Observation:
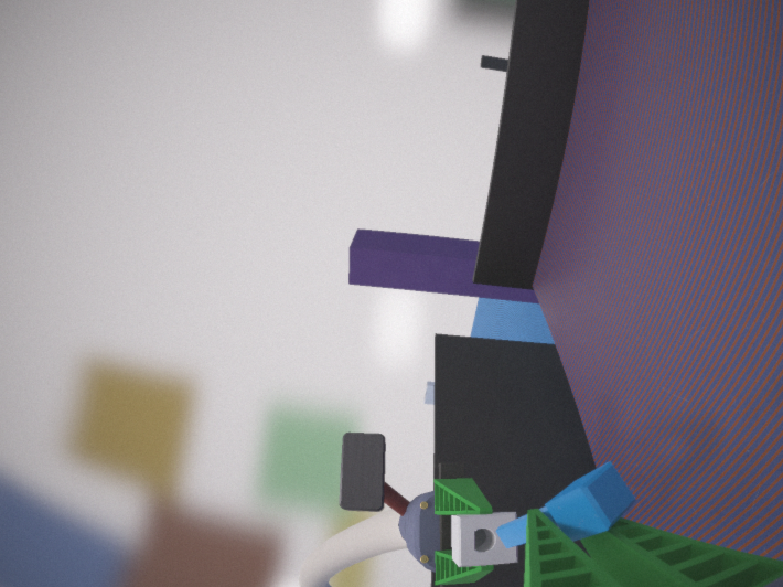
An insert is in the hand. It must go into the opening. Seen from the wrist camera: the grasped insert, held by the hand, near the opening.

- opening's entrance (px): (482, 540)
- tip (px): (506, 536)
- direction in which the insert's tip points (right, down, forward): [-0.23, 0.64, 0.73]

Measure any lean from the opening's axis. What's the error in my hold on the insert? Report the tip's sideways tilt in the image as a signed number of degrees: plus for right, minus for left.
-14°

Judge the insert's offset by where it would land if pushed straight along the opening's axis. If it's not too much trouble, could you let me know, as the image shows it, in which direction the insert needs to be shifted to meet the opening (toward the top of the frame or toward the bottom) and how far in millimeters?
Toward the bottom of the frame, 3 mm

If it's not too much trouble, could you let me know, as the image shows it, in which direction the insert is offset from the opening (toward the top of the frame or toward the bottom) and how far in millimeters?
Toward the top of the frame, 3 mm
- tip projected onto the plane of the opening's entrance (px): (490, 531)

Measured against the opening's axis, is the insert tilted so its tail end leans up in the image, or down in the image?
up

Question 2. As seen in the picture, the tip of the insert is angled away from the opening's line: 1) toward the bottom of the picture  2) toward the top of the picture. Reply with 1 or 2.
1

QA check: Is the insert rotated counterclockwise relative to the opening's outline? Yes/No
Yes

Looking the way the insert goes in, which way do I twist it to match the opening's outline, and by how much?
Clockwise, 28°

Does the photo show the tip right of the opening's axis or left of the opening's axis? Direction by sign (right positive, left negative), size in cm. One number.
0.3
